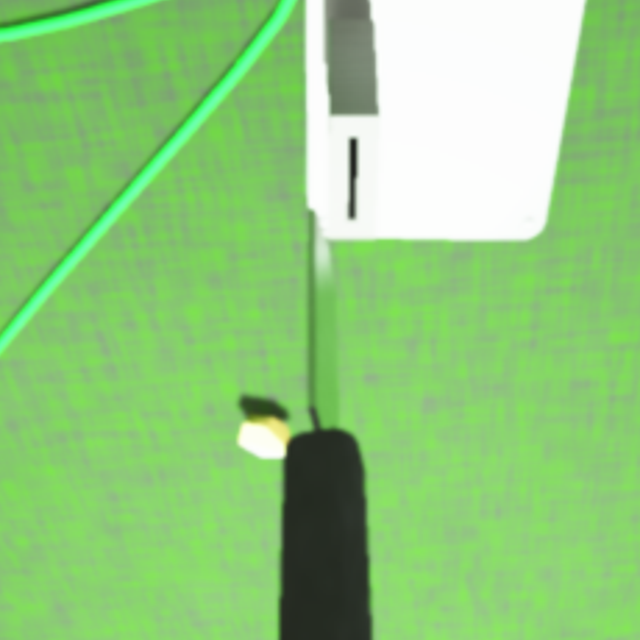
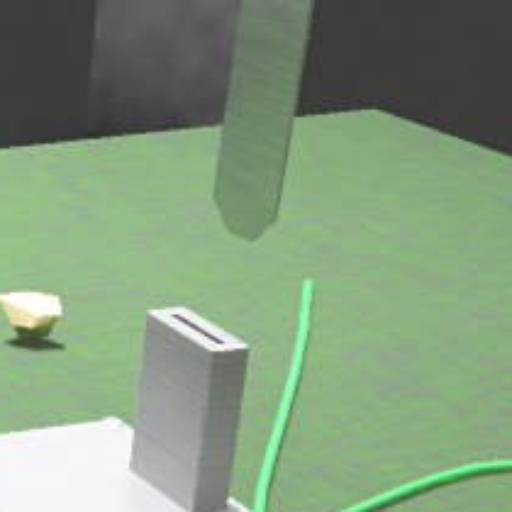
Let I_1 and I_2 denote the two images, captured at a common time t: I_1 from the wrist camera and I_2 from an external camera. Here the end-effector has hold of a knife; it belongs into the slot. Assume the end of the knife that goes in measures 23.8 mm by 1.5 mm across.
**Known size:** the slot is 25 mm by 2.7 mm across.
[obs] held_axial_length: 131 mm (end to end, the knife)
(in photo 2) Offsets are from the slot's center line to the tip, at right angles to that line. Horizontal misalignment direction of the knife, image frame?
right
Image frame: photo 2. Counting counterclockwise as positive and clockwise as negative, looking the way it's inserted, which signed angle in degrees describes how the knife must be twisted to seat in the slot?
-12°
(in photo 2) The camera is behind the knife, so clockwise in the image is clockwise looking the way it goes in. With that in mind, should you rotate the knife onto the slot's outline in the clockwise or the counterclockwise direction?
Rotate it in the clockwise direction.
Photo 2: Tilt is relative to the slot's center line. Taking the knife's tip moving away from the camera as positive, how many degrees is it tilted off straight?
3°
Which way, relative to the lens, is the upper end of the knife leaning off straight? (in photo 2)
Toward the lens
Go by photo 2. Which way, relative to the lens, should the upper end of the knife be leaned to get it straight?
Away from the lens
